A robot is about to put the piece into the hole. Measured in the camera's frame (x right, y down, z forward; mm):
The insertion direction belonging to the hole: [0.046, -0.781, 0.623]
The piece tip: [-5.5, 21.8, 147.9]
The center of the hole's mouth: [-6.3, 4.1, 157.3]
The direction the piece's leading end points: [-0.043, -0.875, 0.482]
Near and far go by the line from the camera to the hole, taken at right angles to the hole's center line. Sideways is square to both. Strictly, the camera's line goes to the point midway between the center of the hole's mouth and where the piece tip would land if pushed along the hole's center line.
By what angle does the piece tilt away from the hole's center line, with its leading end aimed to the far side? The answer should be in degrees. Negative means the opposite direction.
-9
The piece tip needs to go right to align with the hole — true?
no
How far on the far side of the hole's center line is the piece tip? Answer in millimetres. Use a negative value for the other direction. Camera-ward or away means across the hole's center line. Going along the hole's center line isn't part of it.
3.6
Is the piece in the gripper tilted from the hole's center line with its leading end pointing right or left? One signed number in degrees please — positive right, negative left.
-6
